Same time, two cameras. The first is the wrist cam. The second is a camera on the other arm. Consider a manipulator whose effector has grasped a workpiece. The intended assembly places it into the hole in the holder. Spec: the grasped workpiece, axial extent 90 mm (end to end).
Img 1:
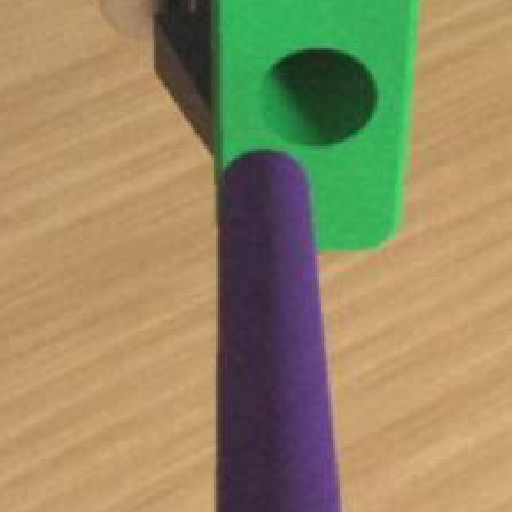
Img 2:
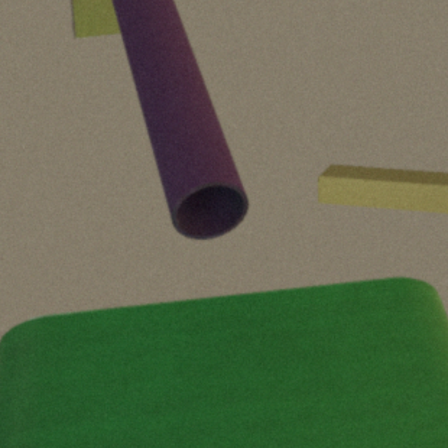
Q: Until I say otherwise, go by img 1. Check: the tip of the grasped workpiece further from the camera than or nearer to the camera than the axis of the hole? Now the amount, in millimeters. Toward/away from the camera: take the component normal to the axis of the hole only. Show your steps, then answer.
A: Img 1: tip at (263, 188), hole at (317, 98)
Img 2: tip at (210, 211), hole at (223, 358)
Let g be the gap along the axis, d the offset away from img 1's camera, and s the offset to the right in img 1
s ≈ -7.1 mm
In img 1 it looks 10.2 mm out along the axis: 0.56 g + 0.83 d + 0.03 s = 10.2
In img 2 it looks 19.2 mm out along the axis: 0.82 g - 0.08 d - 0.56 s = 19.2
Solving: g = 18.6 mm, d = 0.0 mm
So: 0.0 mm

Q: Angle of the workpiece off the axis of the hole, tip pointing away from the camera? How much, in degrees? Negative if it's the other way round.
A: 7

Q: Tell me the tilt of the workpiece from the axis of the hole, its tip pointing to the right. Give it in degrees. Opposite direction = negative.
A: -1

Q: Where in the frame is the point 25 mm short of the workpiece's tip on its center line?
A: (269, 310)

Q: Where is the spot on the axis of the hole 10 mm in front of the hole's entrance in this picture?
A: (320, 143)

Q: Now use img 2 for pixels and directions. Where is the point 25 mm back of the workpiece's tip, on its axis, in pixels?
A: (174, 100)

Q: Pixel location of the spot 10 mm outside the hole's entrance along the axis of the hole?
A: (214, 294)

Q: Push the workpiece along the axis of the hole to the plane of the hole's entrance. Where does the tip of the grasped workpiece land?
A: (227, 322)

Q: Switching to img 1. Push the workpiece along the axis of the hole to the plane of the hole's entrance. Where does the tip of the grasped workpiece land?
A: (262, 101)

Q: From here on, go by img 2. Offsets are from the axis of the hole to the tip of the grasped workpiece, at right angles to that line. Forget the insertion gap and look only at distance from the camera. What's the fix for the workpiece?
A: Move it away from the camera.

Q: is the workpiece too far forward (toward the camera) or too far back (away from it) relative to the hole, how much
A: too far forward, 7.0 mm
